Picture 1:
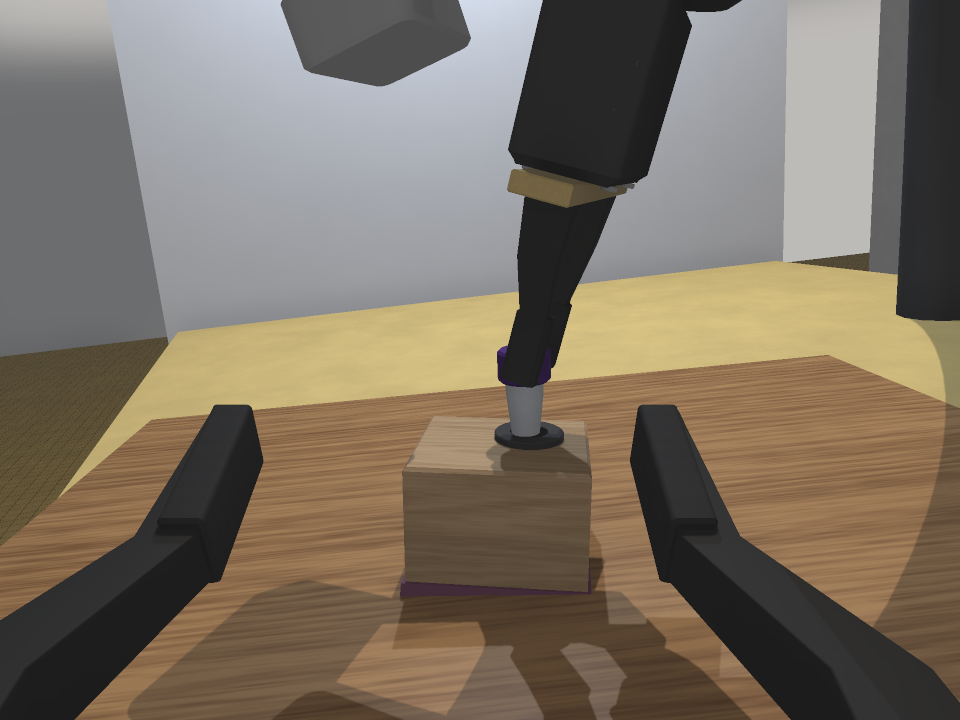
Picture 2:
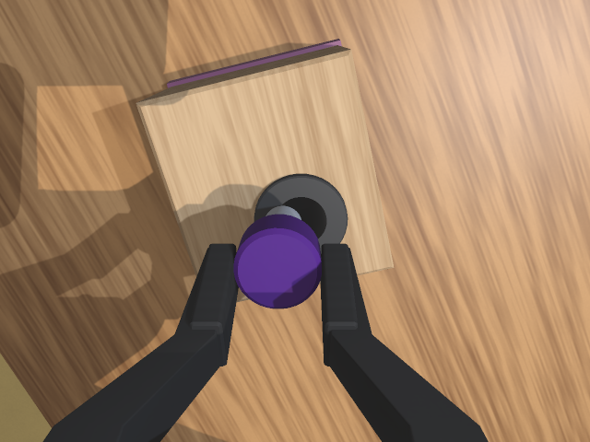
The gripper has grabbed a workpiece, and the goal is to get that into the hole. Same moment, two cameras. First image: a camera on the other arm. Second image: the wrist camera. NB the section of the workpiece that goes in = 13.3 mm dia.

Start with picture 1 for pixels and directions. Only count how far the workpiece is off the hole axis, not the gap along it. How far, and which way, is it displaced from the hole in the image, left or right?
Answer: 1.2 mm left
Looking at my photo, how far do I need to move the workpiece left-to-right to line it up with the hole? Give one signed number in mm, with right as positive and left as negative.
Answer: +1.2 mm
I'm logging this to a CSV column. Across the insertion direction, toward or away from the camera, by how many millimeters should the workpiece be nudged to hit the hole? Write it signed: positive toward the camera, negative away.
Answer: -4.6
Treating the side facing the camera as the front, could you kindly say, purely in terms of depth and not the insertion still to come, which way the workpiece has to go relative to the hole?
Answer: Toward the back
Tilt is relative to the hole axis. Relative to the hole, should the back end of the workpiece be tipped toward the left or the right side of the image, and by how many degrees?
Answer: Toward the right side, 2.2 degrees
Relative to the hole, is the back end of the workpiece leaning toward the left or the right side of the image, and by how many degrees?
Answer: Toward the left side, 2.2 degrees
